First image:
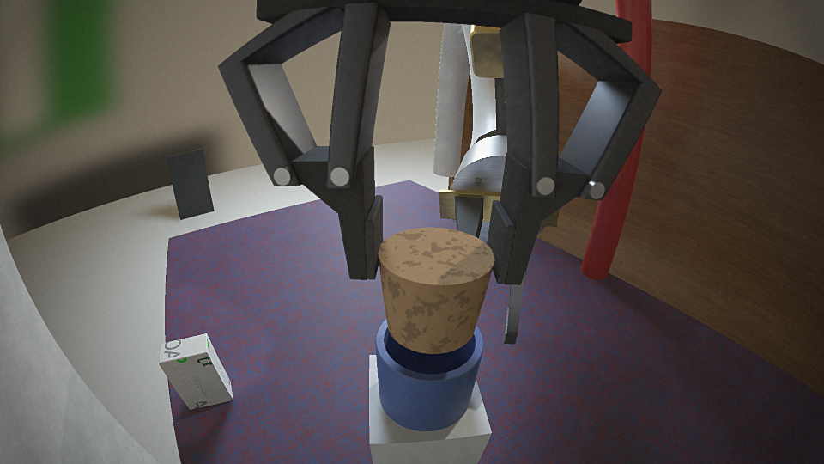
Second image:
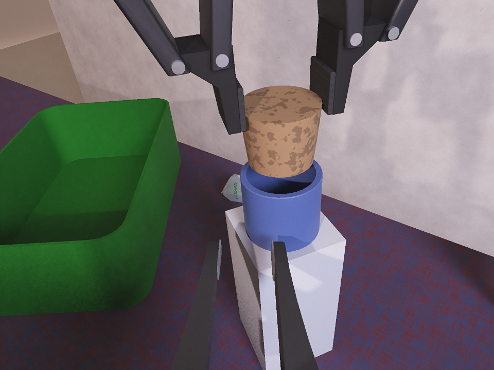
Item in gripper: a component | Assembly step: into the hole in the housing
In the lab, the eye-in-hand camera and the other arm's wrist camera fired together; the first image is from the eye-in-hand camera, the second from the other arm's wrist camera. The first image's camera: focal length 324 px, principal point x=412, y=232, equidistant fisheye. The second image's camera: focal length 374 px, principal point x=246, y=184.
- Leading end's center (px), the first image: x=431, y=322
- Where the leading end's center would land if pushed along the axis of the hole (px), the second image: x=280, y=172
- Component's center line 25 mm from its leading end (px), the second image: x=279, y=109
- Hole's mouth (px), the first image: x=429, y=338
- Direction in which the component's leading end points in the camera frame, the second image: [0.07, 0.78, 0.62]
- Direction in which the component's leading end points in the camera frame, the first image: [-0.03, 0.90, 0.43]
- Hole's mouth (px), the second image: x=280, y=172
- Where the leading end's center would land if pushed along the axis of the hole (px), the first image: x=429, y=338
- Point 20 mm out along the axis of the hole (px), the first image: x=433, y=295
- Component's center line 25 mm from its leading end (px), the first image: x=436, y=260
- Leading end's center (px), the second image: x=280, y=157
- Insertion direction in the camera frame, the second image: [0.07, 0.79, 0.60]
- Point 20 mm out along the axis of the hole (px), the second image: x=280, y=135
